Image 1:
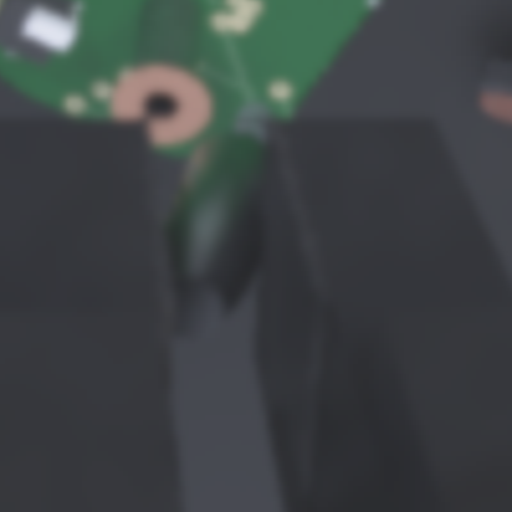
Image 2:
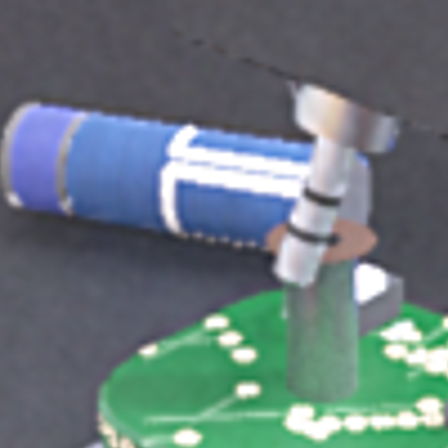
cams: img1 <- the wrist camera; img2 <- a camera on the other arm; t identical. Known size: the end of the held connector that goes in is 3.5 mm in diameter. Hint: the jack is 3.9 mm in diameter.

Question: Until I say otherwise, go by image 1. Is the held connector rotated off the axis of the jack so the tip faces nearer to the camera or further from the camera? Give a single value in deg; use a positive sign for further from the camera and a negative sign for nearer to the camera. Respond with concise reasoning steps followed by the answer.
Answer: Tip at [257, 116]
30 mm back along its center line: [207, 253]
If it were straight, that would be at [244, 341]
The difference has a component of 71.2 px nearer to the camera
At about 8.03 px/mm, that's 71.2 / 8.03 = 8.9 mm
Its rear end leans asin(8.9 / 30) = 17° that way, so its tip points further from the camera
=> +17

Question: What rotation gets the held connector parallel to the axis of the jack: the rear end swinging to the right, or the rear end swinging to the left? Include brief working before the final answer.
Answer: Tip at [257, 116]
30 mm back along its center line: [207, 253]
If it were straight, that would be at [244, 341]
The difference has a component of 45.4 px to the left
At about 11.67 px/mm, that's 45.4 / 11.67 = 3.9 mm
Its rear end leans asin(3.9 / 30) = 7° that way, so its tip points to the right
=> Right
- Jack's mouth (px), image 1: [161, 105]
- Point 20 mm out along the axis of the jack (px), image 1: [144, 247]
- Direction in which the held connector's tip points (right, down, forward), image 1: [0.24, -0.37, 0.89]
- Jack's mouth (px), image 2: [320, 239]
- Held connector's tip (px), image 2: [292, 279]
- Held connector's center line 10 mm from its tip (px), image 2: [328, 173]
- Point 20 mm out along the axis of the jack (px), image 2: [318, 21]
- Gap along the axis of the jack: 0.5 mm
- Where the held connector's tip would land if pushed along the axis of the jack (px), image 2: [292, 285]
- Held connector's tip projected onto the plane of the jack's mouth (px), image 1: [257, 113]
